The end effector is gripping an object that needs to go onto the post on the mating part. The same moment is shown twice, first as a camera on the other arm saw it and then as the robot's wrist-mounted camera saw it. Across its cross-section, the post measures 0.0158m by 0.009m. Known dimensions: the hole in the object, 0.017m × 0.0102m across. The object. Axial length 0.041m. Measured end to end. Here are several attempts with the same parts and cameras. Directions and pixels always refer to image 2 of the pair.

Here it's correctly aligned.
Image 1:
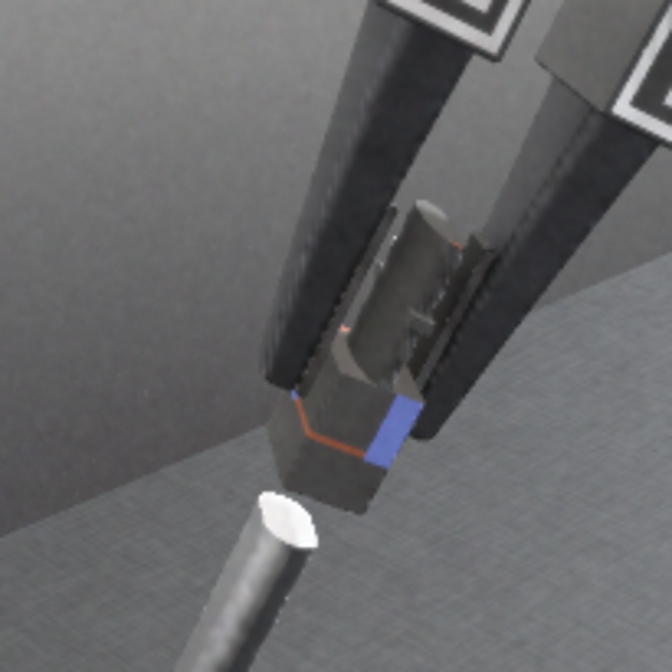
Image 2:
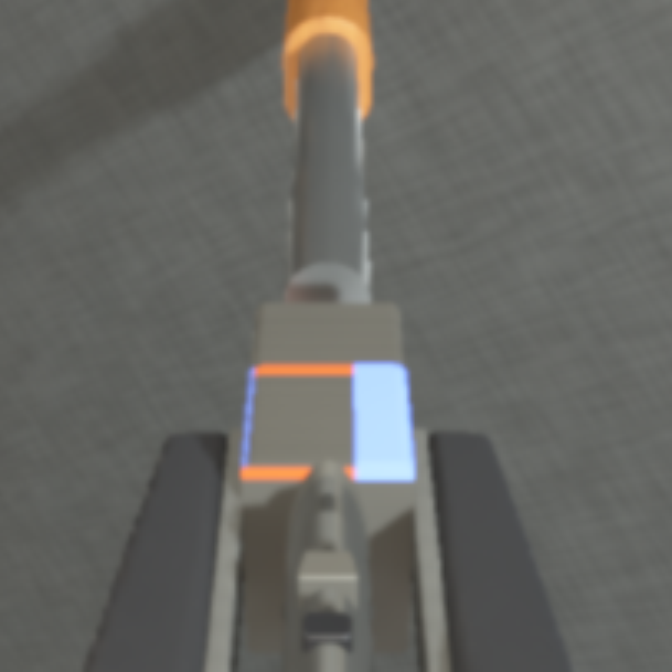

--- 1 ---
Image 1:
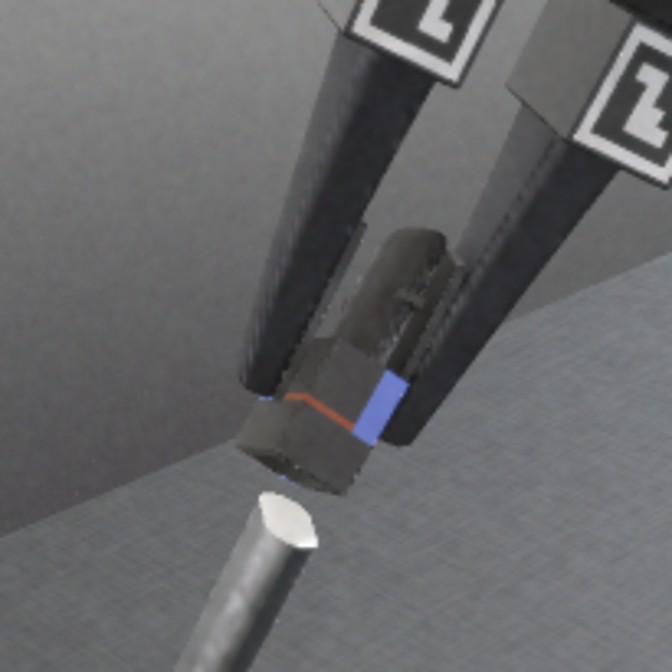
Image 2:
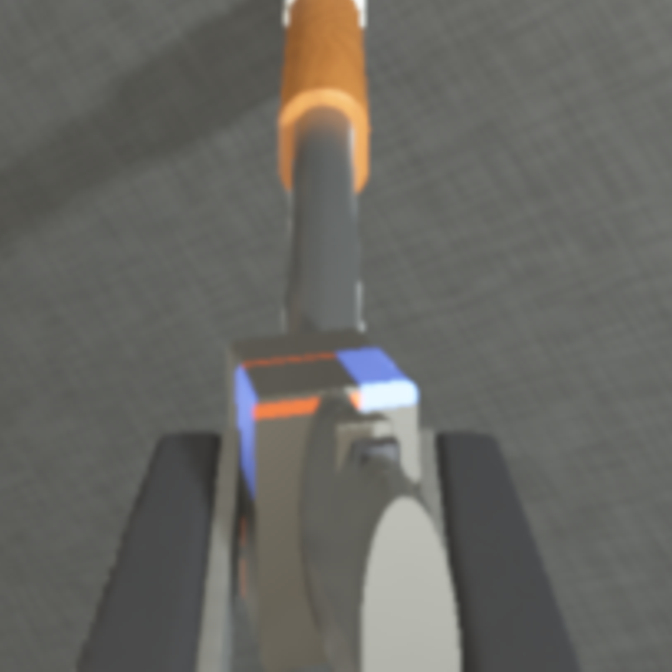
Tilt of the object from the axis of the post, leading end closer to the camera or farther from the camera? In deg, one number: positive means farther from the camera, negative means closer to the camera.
27
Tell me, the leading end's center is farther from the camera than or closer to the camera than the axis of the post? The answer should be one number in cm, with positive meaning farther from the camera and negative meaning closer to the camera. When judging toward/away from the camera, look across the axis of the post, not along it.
-0.5
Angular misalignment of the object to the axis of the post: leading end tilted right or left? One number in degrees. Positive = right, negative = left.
-11
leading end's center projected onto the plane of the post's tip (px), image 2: [300, 399]

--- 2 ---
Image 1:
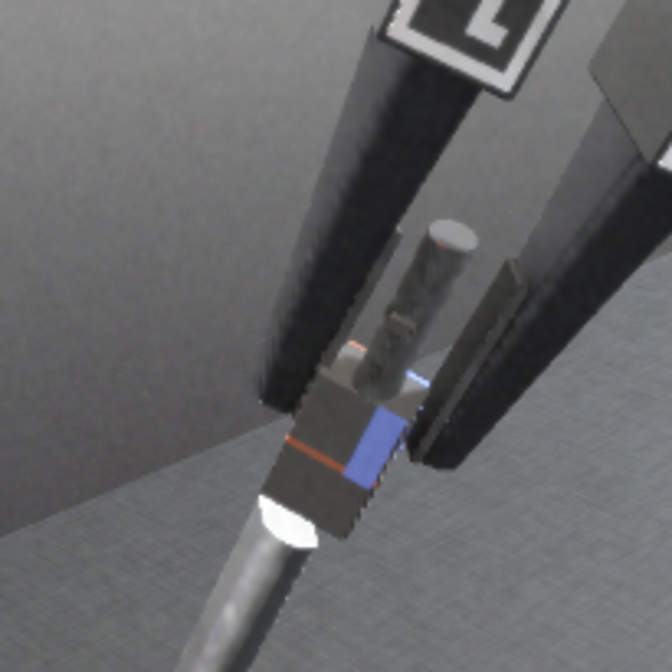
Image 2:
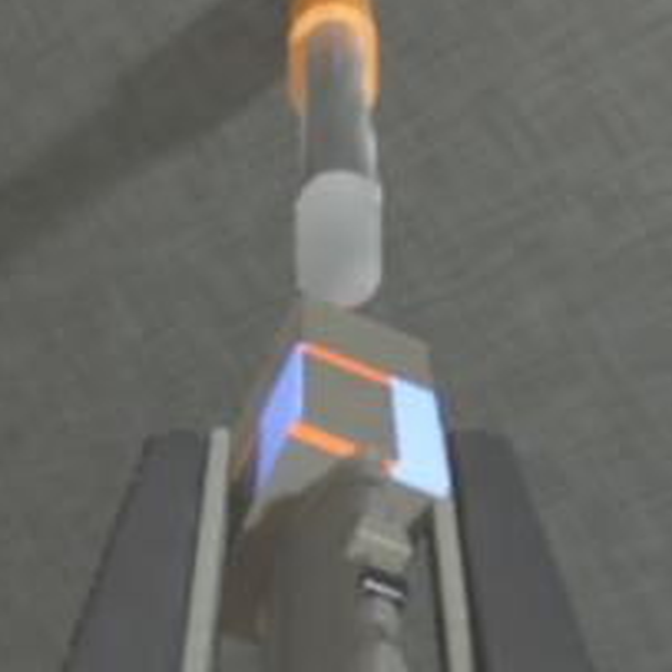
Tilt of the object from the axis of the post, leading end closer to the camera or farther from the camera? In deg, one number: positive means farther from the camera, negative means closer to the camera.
0
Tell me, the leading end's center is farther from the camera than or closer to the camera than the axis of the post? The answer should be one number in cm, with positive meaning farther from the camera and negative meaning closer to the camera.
1.2
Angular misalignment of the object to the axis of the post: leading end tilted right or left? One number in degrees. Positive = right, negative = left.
0
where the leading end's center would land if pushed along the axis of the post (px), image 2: [321, 342]

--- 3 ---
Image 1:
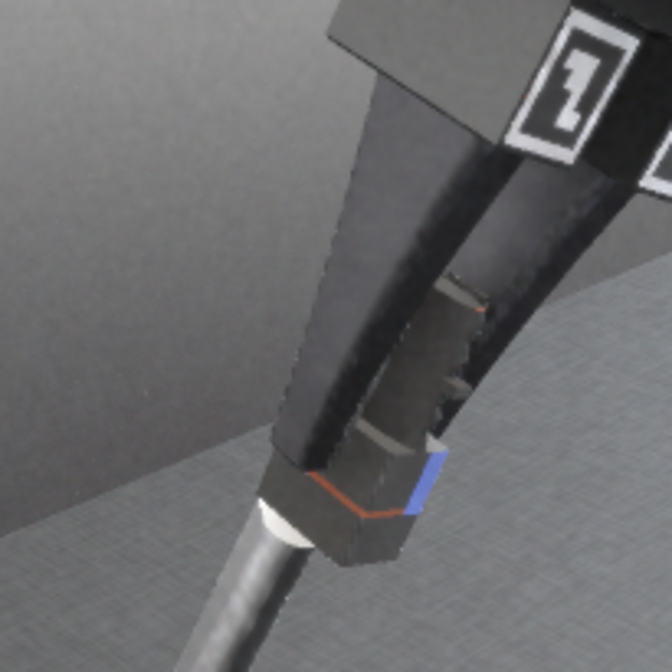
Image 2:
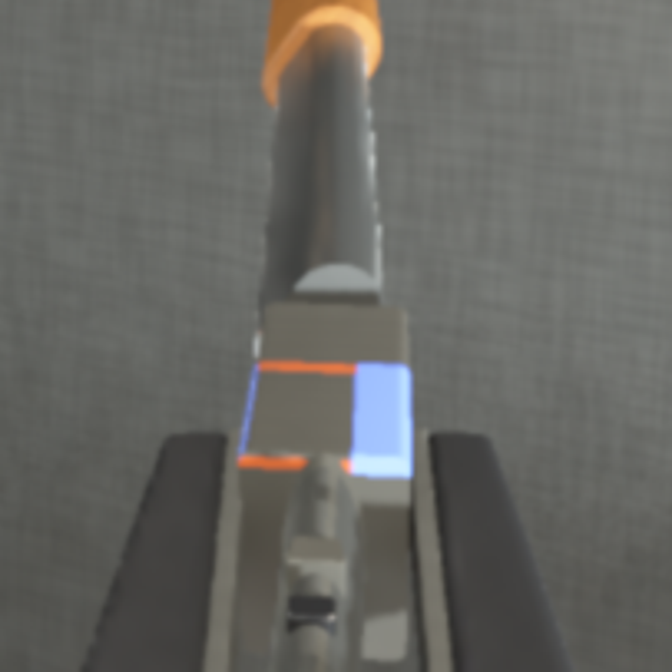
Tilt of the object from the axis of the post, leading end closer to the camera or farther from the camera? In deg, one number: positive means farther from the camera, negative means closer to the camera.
3
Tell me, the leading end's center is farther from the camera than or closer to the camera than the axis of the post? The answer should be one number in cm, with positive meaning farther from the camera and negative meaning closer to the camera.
0.6
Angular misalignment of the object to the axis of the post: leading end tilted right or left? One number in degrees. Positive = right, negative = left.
3
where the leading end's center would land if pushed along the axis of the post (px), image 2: [335, 373]

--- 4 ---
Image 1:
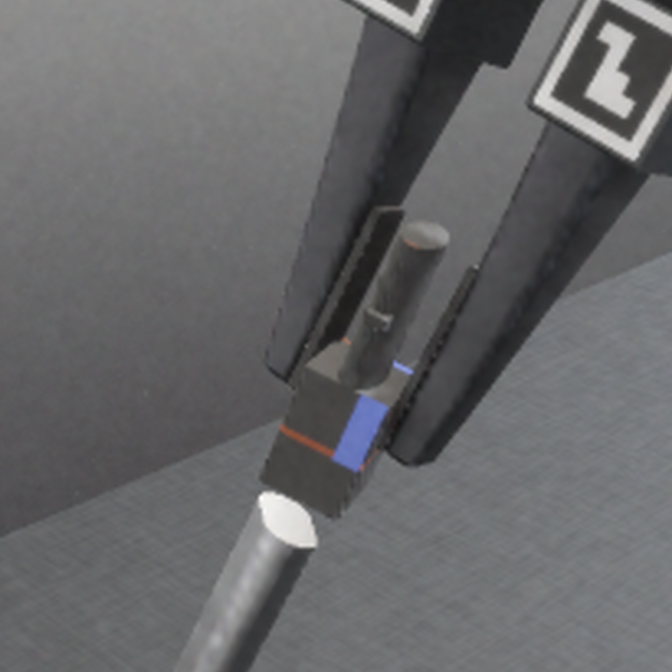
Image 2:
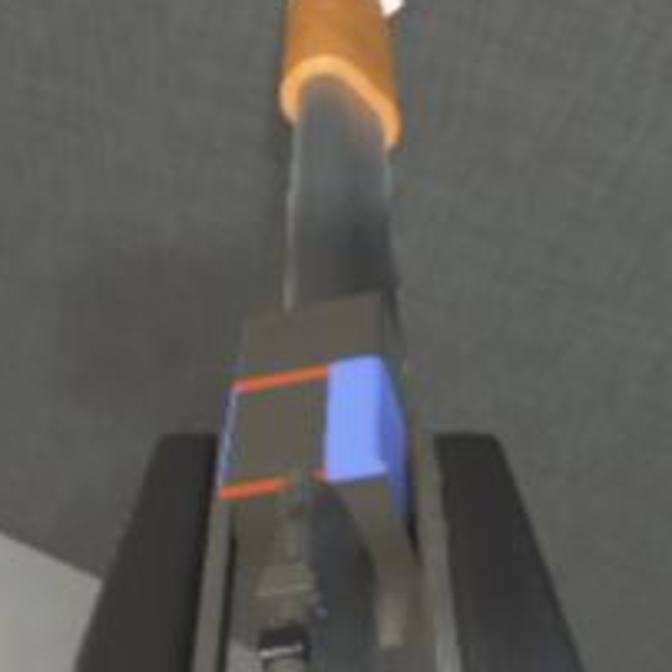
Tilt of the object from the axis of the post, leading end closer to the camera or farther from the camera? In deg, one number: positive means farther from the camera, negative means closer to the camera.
-2
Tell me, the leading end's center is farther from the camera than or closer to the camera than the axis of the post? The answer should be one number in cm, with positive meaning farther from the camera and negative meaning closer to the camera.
-0.5
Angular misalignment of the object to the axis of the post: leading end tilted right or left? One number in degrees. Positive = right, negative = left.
3
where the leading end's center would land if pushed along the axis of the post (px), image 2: [338, 342]
